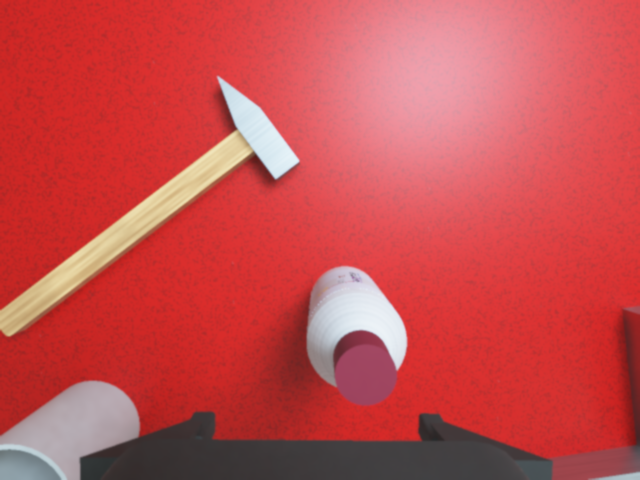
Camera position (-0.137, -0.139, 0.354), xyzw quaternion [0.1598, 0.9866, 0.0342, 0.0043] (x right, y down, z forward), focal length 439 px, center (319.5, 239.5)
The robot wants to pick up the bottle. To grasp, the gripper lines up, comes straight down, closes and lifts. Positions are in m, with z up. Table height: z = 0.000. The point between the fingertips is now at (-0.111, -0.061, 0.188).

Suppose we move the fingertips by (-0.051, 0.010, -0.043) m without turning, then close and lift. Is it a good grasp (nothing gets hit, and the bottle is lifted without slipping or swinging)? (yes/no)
no

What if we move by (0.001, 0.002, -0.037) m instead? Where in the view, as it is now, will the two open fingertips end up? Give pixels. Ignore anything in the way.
(234, 388) and (400, 389)

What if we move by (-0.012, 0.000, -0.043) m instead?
(259, 372) and (421, 373)

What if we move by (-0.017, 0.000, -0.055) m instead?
(272, 360) and (426, 361)

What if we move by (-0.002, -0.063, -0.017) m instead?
(178, 263) and (367, 265)

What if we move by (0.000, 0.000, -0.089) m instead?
(251, 349) and (384, 350)

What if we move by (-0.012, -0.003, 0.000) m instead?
(243, 405) and (445, 407)
